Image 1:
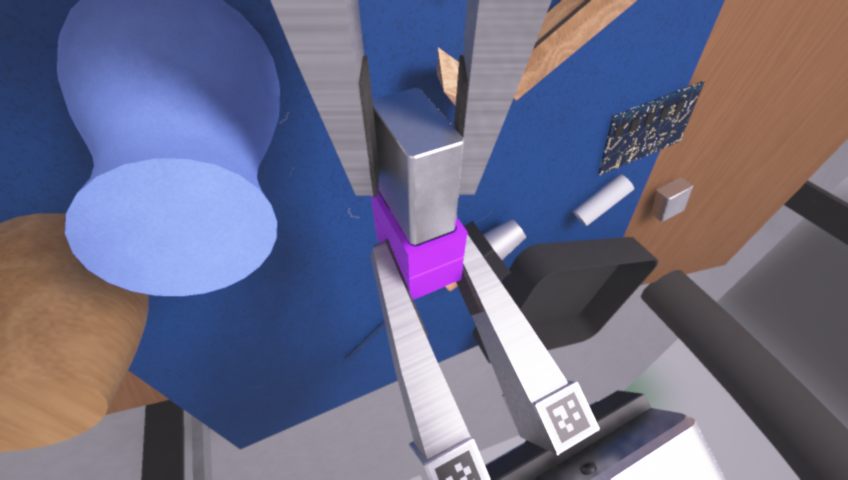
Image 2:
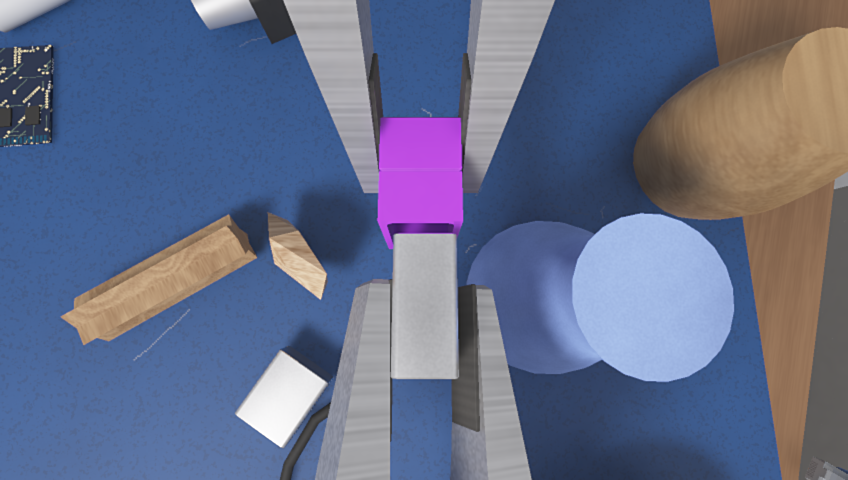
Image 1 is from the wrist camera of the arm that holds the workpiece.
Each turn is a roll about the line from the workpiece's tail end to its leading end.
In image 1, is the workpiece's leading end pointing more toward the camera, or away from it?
Away
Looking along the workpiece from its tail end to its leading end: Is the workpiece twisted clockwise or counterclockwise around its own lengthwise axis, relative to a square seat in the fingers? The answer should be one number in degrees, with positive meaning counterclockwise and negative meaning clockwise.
25
